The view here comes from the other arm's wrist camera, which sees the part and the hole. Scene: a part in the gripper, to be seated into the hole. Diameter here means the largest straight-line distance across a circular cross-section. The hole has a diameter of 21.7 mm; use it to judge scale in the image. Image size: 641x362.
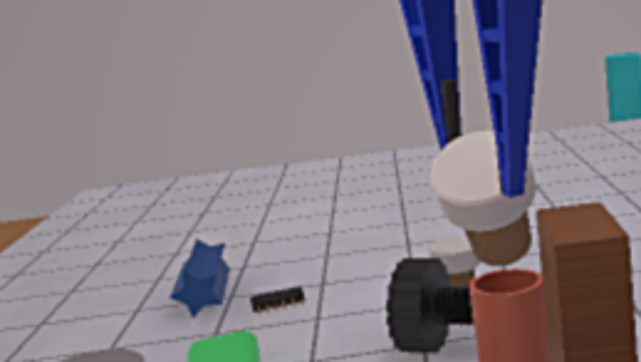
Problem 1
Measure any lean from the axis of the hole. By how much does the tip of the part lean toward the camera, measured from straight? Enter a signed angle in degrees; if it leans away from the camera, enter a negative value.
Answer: -32°
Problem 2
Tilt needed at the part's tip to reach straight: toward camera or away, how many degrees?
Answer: Toward, 32°
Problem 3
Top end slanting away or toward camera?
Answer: toward
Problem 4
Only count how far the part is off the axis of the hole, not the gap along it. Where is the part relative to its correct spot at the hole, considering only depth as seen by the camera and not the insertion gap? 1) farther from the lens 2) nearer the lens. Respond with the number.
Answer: 2
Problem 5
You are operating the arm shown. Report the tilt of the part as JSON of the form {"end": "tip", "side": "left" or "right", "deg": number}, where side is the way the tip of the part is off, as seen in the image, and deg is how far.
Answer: {"end": "tip", "side": "right", "deg": 7}
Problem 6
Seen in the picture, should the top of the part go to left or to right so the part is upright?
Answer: right
